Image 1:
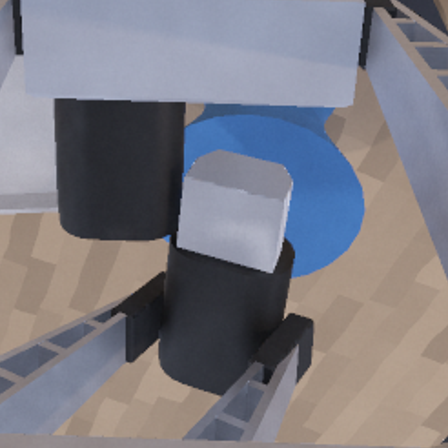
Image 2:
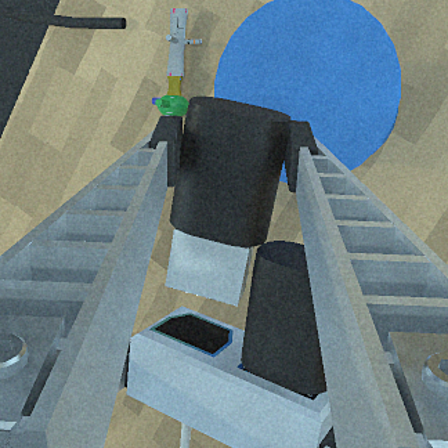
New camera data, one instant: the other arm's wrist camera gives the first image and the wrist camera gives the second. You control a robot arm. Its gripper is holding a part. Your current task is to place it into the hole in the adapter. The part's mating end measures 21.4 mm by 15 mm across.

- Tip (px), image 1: x=242, y=172
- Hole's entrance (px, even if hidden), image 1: x=270, y=79
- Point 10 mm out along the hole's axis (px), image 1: x=267, y=122
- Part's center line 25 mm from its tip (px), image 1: x=228, y=268
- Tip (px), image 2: x=207, y=285
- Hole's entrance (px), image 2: x=196, y=331
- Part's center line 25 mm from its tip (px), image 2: x=222, y=206
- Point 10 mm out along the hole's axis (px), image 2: x=199, y=303
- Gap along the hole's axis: 19.5 mm
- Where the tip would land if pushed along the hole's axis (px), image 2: x=201, y=343
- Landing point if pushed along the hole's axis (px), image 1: x=248, y=87

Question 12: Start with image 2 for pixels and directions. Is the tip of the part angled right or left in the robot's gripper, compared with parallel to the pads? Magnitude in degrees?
8° left

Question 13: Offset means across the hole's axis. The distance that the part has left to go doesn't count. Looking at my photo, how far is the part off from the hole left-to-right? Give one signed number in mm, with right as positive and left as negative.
+1.9 mm

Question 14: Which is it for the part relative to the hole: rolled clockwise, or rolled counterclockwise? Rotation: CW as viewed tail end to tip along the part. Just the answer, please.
Counterclockwise

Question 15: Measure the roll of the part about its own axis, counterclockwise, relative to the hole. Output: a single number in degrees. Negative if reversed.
17

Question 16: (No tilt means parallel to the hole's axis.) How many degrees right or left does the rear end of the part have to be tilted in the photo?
4° left.

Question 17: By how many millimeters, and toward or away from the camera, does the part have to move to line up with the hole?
6.8 mm away from the camera.

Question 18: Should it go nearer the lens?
No

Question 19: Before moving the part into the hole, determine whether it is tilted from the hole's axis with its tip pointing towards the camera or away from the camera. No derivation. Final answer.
Away

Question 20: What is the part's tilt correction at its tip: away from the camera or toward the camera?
The tip needs 2° toward the camera.
